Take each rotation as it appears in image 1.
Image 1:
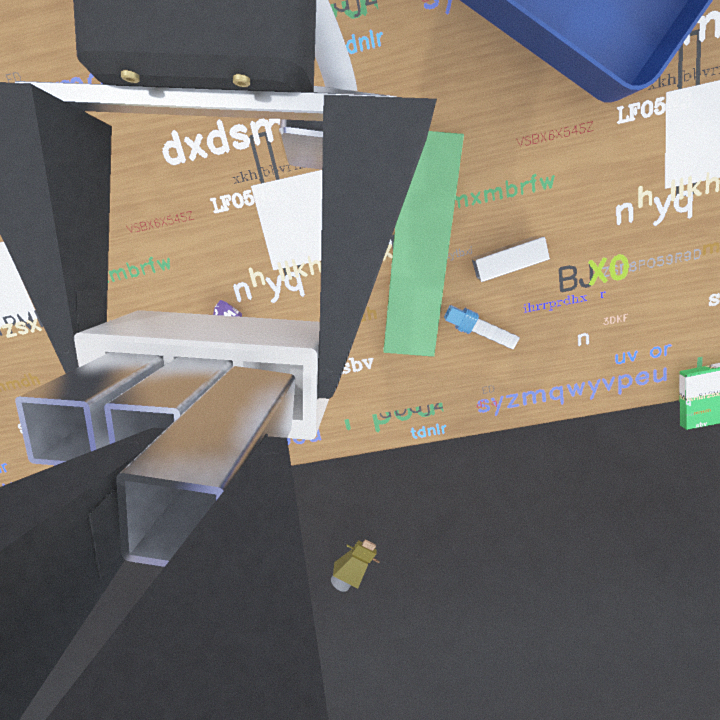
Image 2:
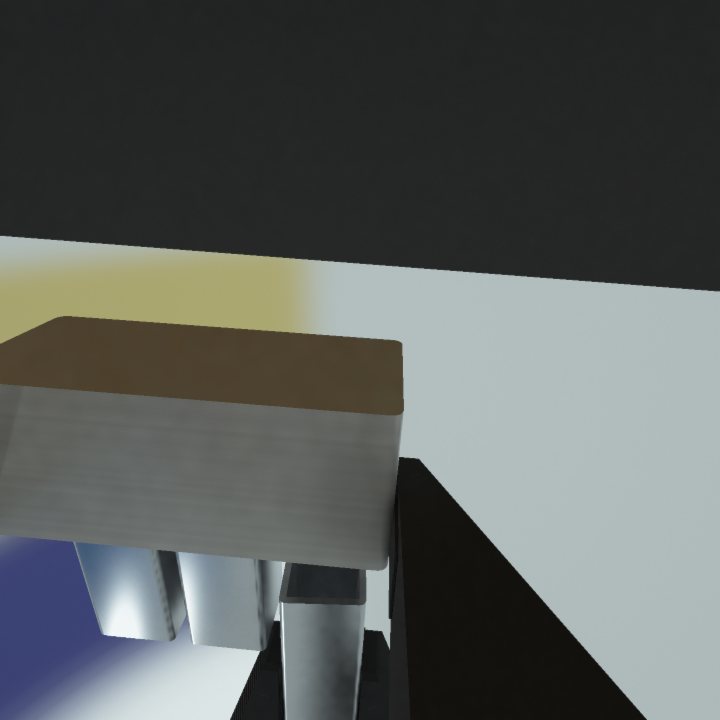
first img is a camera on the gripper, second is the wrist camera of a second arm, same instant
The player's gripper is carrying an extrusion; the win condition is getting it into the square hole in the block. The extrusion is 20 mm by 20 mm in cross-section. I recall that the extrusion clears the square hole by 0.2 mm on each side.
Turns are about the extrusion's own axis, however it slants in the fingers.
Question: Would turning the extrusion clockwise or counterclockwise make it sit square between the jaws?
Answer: counterclockwise
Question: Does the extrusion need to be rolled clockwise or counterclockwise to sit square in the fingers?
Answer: counterclockwise
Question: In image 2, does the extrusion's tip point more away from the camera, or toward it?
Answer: toward
